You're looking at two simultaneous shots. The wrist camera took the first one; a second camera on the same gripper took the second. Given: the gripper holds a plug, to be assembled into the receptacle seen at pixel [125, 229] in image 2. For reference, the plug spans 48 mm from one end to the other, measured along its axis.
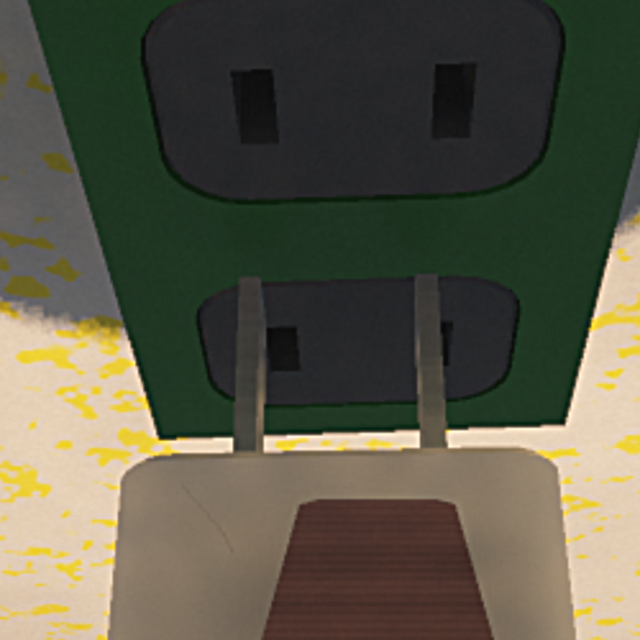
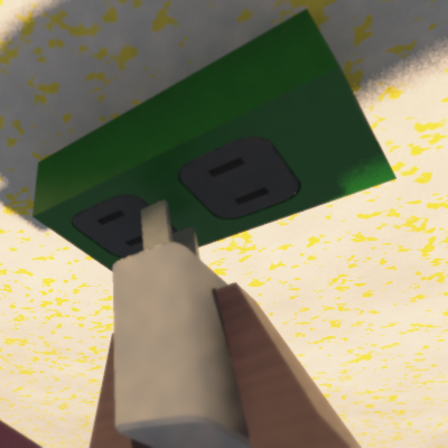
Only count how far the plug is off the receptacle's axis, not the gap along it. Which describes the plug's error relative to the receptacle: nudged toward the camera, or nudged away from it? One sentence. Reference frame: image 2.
It's nudged toward the camera.
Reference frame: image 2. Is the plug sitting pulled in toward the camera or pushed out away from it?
Pulled in toward the camera, 7.9 mm.
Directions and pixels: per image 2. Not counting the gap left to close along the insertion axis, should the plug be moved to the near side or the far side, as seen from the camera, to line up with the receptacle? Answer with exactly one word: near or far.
far
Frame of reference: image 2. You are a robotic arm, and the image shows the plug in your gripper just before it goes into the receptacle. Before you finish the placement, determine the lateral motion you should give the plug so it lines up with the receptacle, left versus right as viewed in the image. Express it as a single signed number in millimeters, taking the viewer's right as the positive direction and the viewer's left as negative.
-10.8 mm
